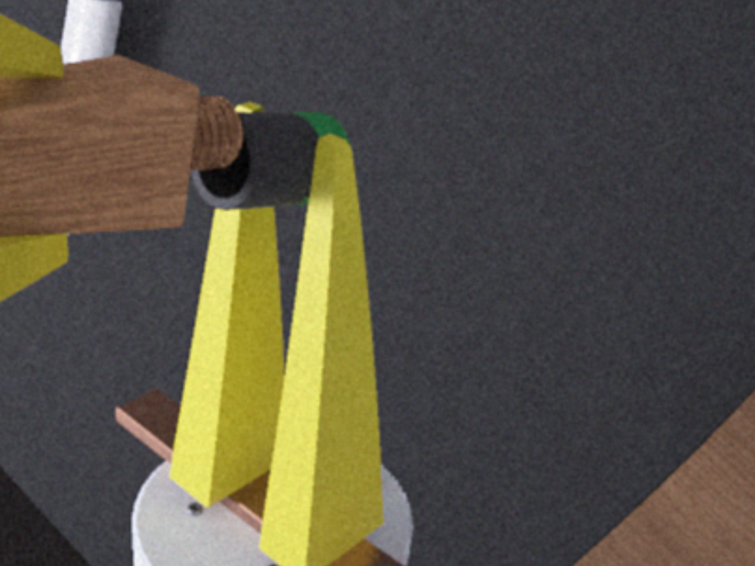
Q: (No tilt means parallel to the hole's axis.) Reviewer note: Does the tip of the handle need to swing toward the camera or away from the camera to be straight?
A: The tip needs to swing 3.4° away from the camera.
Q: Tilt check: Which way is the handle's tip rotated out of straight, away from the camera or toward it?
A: The tip is rotated 3.4° toward the camera.
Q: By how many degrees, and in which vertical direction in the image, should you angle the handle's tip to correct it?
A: 3.8° down
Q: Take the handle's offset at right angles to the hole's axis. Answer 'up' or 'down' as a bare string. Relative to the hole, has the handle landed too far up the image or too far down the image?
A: up
